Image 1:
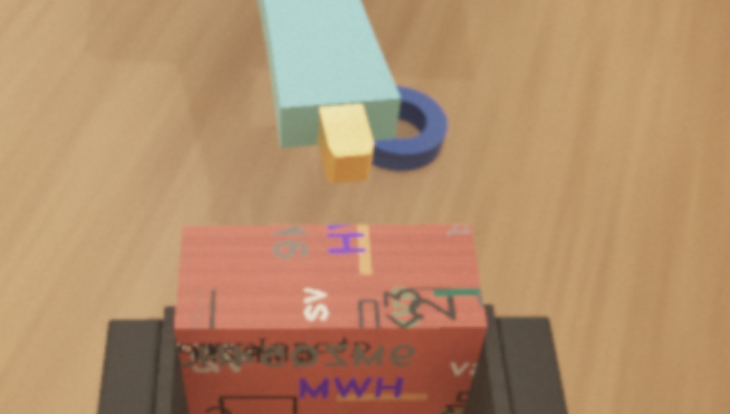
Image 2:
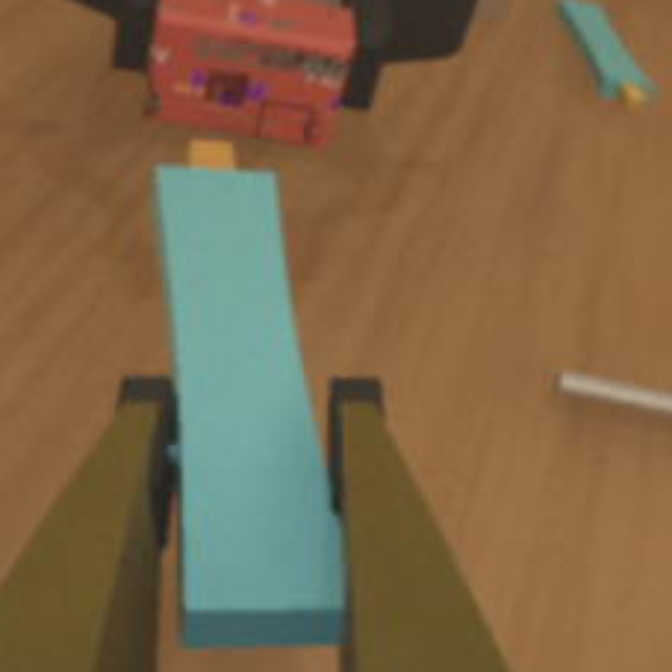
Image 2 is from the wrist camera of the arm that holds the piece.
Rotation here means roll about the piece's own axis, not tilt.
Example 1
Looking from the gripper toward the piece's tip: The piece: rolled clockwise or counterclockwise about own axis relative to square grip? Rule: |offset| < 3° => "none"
Clockwise
